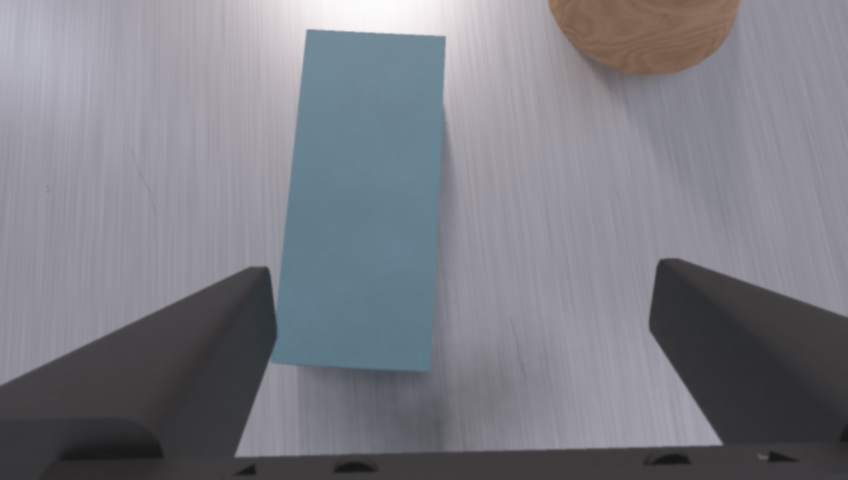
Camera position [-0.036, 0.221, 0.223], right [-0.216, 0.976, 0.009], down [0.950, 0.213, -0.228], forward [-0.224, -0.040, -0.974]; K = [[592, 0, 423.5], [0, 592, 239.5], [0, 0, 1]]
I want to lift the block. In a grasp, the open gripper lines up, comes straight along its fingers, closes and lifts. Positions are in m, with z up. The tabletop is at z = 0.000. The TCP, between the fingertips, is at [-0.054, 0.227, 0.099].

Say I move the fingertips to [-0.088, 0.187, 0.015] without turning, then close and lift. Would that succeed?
Yes.
